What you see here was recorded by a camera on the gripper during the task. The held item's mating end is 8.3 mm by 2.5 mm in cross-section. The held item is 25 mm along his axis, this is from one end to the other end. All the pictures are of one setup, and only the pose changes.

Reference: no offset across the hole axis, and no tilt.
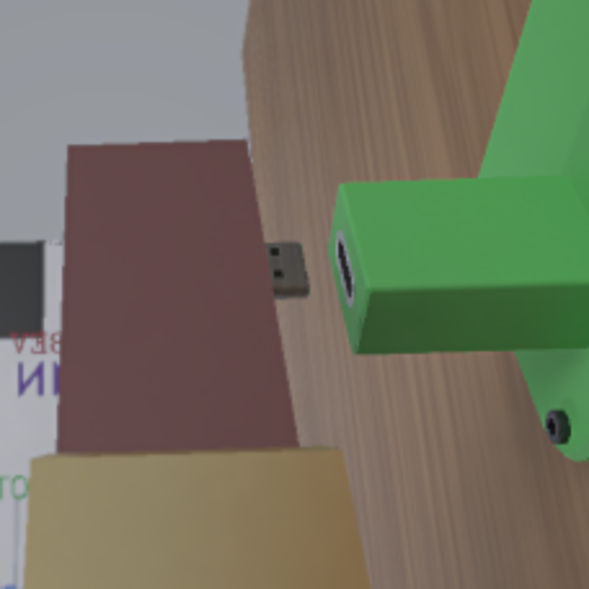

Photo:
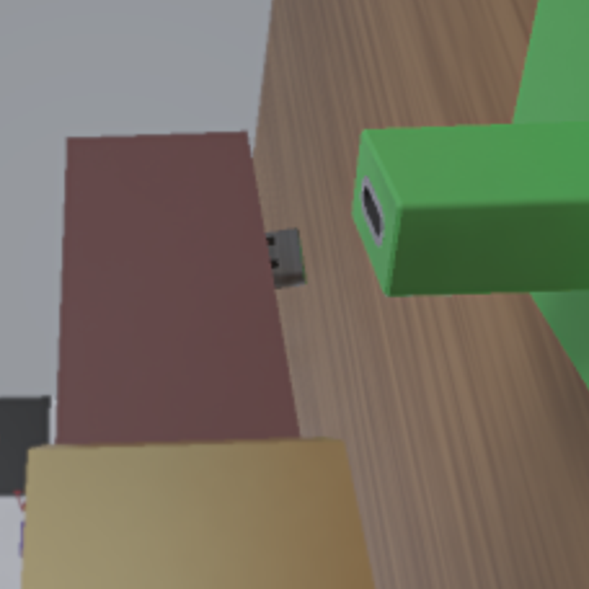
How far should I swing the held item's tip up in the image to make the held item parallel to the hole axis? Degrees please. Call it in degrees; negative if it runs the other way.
-7
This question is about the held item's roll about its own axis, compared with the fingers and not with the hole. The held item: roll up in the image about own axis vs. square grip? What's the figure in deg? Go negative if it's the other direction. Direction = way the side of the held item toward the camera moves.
0
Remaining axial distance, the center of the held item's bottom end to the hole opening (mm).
7.2 mm

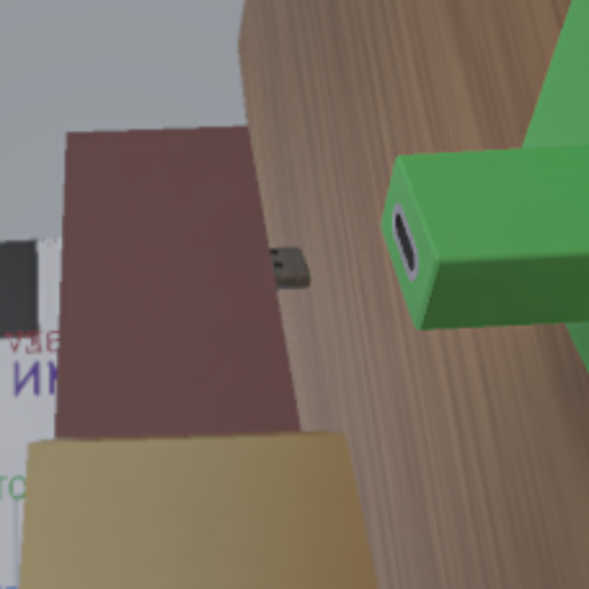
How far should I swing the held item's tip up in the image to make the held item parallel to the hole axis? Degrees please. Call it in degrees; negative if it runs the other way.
0
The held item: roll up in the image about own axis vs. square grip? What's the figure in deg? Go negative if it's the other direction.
21
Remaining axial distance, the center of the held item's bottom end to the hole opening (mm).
11.1 mm

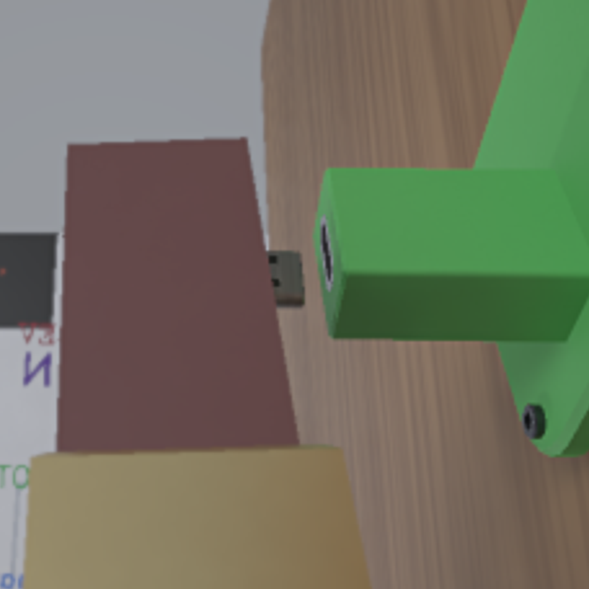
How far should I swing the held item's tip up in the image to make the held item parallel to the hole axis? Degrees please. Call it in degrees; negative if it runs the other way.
2
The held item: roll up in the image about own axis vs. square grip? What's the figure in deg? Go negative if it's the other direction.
-1
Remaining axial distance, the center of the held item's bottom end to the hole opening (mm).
3.0 mm

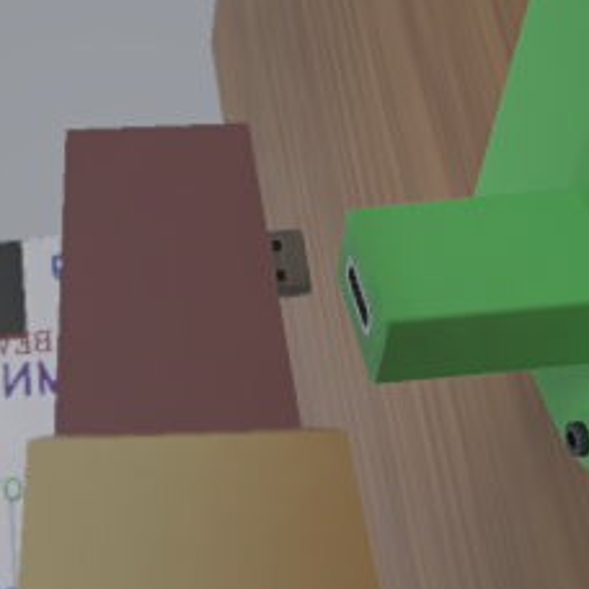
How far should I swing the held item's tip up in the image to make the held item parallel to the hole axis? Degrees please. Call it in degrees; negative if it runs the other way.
1
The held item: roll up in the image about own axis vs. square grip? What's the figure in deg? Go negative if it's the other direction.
-25
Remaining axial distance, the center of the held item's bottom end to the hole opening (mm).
5.2 mm
